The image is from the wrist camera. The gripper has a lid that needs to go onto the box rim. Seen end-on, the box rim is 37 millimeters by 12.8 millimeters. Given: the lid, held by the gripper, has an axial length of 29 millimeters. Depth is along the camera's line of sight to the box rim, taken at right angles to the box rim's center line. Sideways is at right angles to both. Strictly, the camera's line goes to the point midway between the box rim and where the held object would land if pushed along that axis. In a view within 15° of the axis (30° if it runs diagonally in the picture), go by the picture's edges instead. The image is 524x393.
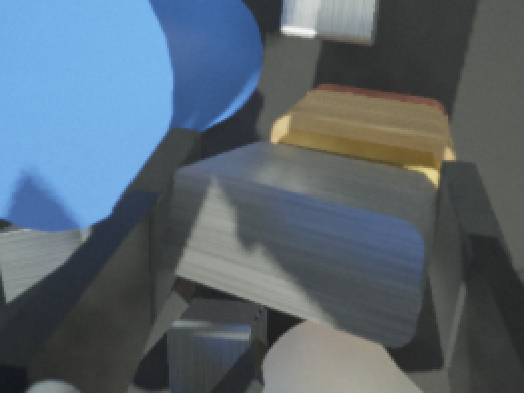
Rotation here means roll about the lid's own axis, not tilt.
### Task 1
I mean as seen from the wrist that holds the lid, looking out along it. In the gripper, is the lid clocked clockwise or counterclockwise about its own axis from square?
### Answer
clockwise
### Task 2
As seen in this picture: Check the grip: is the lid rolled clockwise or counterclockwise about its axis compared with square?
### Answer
clockwise
